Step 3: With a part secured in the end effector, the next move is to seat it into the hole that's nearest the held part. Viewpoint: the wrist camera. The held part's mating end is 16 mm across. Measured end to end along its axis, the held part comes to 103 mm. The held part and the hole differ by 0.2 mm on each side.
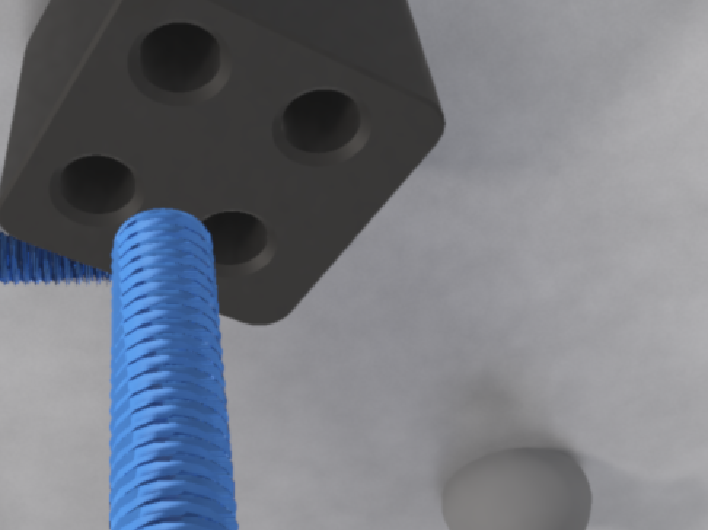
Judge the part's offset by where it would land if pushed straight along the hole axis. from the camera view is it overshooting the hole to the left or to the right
to the left
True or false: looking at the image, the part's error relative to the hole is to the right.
False
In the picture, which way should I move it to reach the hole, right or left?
right
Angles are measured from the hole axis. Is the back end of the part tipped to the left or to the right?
right
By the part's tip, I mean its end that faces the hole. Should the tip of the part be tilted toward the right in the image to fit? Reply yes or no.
yes
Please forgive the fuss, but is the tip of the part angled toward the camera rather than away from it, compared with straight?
No
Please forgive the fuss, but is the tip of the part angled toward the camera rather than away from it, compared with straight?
No
